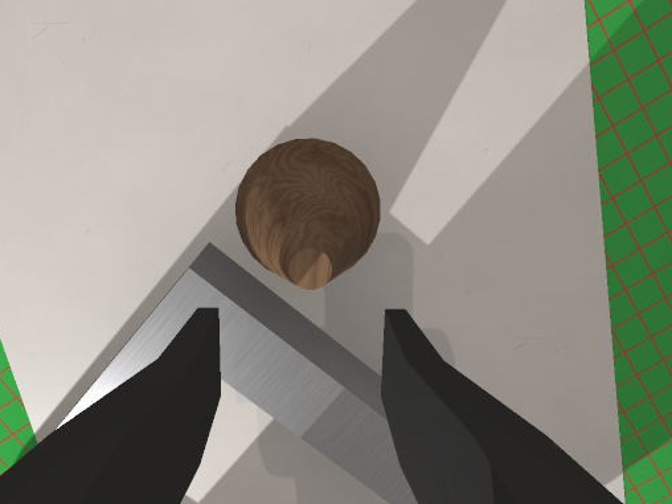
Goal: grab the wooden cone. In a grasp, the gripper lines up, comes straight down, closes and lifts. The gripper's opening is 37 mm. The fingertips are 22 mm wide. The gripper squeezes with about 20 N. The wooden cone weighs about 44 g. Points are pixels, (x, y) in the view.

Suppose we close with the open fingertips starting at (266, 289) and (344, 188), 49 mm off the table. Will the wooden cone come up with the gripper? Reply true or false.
true
